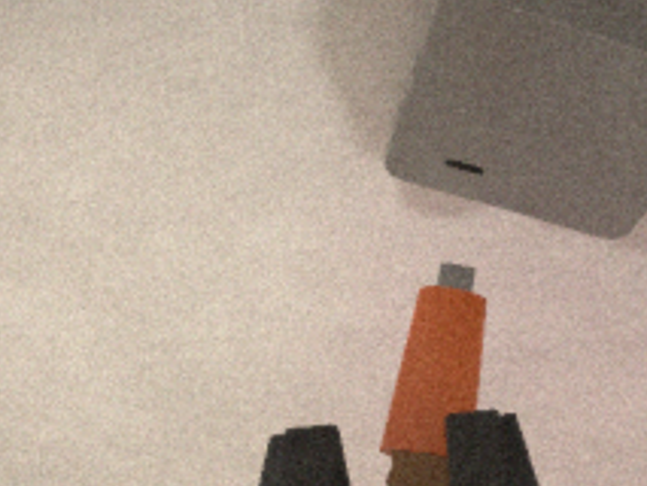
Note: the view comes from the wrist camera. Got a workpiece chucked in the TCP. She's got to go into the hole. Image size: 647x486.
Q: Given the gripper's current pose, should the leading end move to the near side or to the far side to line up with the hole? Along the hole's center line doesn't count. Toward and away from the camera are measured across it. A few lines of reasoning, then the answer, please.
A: Leading end at [457, 266], hole at [464, 166]
Gap along the axis ≈ 15.6 mm
Pushed straight in, it lands at [470, 188]
Its miss has a component of 20.1 px to the far side
Scale that way ≈ 3.71 px/mm
Offset = 20.1 / 3.71 = 5.4 mm
Final answer: near side
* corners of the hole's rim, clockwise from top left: [447, 158], [484, 169], [481, 174], [445, 164]
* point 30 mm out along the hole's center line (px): [436, 329]
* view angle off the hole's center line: 52°
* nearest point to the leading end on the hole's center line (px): [451, 246]
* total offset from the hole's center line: 5.6 mm
